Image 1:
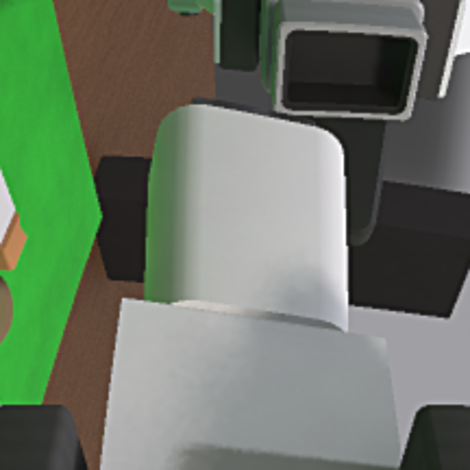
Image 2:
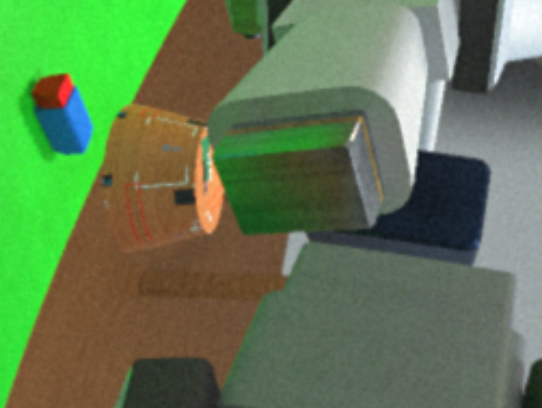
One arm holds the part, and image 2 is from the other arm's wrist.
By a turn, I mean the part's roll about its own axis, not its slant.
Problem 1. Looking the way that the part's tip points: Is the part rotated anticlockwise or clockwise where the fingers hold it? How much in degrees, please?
Clockwise, 13°
